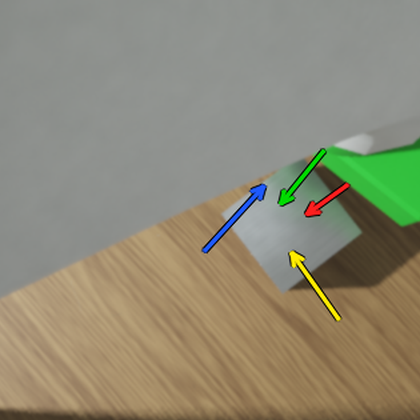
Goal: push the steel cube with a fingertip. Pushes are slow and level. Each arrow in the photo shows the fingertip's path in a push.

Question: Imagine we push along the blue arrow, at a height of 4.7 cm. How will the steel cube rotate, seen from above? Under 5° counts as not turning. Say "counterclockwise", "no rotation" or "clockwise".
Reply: clockwise
